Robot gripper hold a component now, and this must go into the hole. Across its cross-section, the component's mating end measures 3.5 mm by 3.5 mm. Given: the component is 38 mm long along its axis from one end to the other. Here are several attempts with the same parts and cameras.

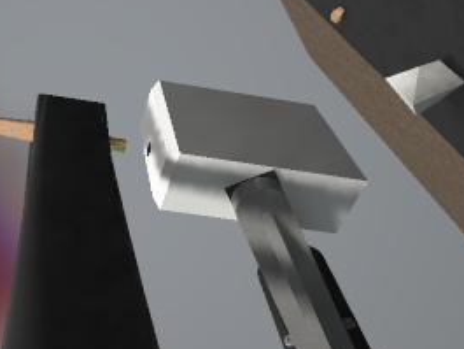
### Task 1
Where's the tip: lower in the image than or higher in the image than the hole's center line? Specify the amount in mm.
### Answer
0.0 mm

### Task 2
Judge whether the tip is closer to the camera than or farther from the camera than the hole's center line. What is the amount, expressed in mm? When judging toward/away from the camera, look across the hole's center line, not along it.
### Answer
1.1 mm farther
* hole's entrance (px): [148, 149]
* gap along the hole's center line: 6.6 mm

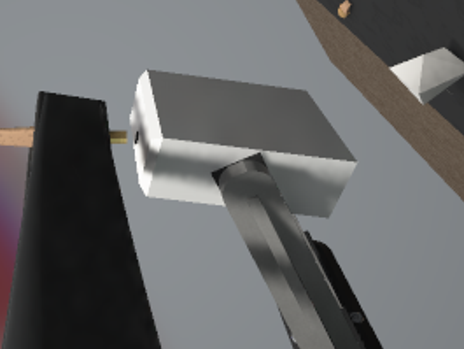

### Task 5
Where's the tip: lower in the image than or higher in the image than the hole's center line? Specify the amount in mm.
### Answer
0.1 mm lower
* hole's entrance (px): [136, 138]
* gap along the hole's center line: 2.9 mm
